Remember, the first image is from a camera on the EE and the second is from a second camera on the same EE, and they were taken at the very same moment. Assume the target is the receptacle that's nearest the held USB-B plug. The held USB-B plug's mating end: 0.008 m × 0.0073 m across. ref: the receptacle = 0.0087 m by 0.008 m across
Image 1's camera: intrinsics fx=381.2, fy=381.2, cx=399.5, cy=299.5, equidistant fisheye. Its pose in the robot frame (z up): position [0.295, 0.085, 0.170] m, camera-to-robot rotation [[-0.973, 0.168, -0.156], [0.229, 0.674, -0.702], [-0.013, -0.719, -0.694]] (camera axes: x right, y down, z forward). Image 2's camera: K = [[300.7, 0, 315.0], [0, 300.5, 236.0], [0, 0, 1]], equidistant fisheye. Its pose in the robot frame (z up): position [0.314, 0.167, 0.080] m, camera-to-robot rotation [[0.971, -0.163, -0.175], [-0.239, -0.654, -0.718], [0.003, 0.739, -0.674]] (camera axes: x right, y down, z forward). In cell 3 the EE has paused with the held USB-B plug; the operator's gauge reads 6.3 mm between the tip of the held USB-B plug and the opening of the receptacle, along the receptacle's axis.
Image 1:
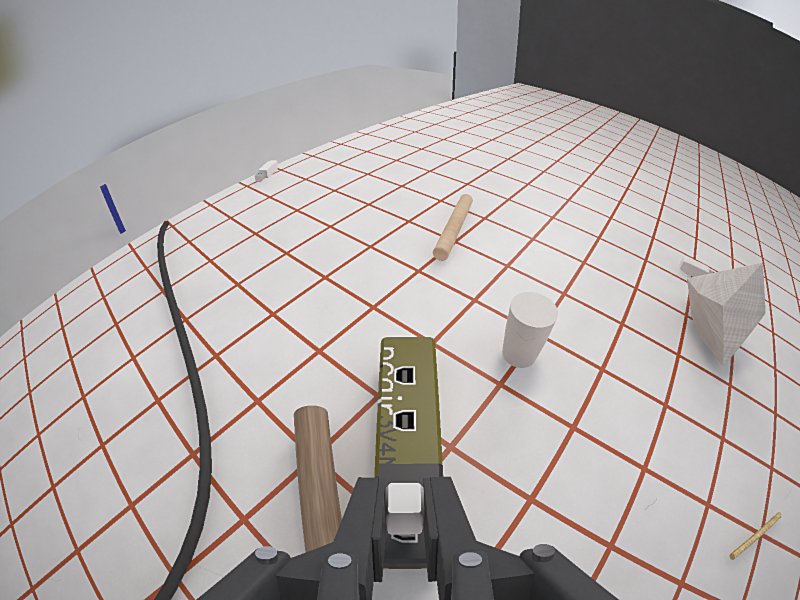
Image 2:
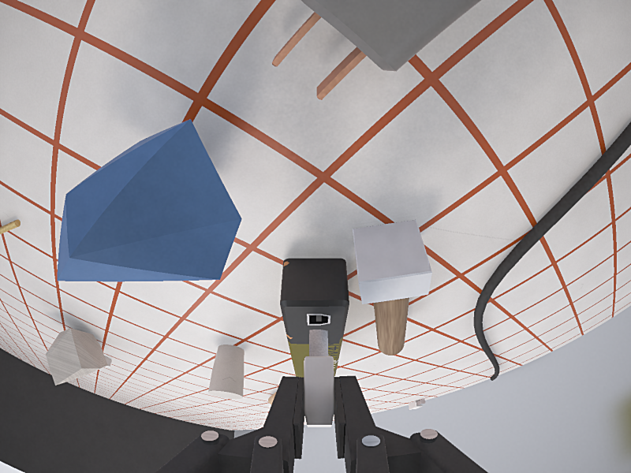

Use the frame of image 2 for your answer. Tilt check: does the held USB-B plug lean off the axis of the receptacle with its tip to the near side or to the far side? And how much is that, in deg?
0°
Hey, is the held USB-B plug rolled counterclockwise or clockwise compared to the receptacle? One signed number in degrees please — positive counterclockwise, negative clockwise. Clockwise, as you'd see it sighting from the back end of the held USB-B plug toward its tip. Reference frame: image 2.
1
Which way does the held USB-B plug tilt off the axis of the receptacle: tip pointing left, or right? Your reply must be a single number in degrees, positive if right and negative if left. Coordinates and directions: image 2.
0
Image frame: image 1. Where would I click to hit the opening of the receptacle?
(404, 529)
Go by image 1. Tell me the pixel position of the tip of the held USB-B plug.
(404, 526)
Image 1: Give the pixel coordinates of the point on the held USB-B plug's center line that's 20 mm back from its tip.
(404, 513)
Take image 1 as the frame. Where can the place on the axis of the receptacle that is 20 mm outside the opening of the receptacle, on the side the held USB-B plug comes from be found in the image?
(404, 517)
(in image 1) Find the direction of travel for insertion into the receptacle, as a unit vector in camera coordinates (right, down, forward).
[0.01, 0.72, 0.69]
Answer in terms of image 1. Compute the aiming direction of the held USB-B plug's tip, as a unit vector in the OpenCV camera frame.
[0.01, 0.72, 0.69]
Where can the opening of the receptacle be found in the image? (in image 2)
(318, 319)
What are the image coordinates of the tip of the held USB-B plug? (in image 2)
(318, 333)
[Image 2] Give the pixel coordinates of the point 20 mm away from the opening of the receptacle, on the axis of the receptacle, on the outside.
(319, 364)
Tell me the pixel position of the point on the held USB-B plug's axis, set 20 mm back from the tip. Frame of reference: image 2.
(319, 379)
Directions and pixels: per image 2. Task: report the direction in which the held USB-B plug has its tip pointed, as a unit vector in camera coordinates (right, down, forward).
[0.00, -0.74, 0.67]
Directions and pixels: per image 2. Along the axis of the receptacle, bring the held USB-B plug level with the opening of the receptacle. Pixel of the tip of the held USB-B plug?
(318, 319)
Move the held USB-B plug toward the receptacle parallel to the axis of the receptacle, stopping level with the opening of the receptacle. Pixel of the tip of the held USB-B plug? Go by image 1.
(404, 529)
